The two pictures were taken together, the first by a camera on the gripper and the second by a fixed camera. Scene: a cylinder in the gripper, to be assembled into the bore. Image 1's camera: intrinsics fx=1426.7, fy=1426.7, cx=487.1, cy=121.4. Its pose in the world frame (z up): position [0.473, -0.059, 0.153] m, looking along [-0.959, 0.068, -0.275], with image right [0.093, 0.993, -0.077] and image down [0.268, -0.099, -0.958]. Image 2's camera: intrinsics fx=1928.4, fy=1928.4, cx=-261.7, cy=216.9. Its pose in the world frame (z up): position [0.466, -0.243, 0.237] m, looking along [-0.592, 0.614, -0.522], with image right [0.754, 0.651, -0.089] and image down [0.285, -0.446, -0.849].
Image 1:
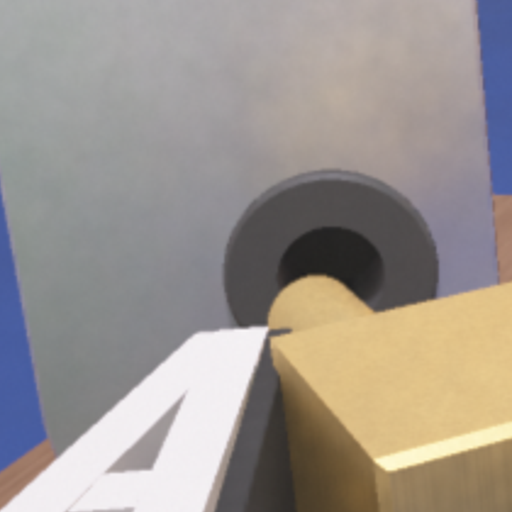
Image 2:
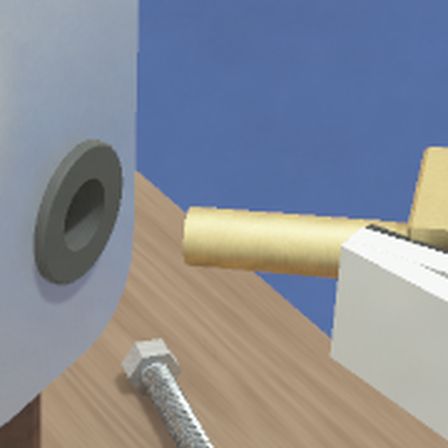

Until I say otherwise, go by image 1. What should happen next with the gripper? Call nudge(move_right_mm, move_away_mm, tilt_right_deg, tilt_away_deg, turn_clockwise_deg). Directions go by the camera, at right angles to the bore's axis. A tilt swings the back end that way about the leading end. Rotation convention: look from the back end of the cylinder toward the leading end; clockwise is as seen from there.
nudge(1.4, 2.4, -18, 6, 0)
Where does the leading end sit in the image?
(312, 320)
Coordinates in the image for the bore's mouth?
(331, 277)
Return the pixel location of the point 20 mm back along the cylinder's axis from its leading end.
(401, 411)
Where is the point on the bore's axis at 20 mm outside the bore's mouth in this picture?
(328, 377)
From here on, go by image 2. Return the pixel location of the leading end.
(189, 236)
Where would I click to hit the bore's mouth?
(84, 214)
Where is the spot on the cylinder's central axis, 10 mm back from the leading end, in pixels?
(274, 243)
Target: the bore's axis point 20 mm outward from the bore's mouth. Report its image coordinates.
(228, 262)
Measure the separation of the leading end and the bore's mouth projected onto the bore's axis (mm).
15.2 mm
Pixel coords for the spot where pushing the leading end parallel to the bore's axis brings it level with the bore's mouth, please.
(80, 200)
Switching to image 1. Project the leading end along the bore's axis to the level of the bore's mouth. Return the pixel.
(317, 251)
